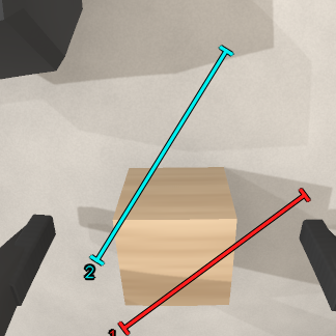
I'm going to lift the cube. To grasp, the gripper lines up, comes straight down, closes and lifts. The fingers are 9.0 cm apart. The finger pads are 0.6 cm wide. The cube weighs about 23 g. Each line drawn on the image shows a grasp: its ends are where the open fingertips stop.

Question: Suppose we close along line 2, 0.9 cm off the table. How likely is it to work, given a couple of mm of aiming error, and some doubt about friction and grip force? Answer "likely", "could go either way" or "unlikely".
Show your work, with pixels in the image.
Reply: Open fingertips: (96, 260) and (226, 50)
Way in: clear.
The fingers overlap it by 2.5 cm from their tips.
They meet a corner or a slope.
That's too steep for friction to hold.
Answer: unlikely
